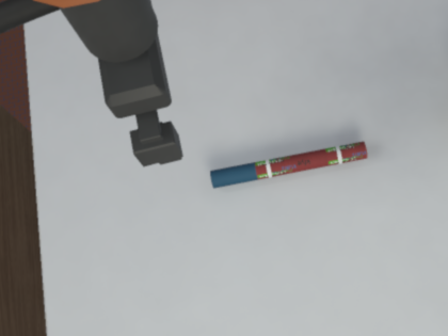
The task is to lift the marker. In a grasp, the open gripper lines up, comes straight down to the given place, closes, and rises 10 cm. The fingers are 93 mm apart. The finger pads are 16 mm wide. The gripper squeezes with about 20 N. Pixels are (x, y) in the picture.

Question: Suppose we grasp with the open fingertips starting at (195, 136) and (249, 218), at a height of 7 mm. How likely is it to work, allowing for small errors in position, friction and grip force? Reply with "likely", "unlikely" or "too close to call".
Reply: too close to call
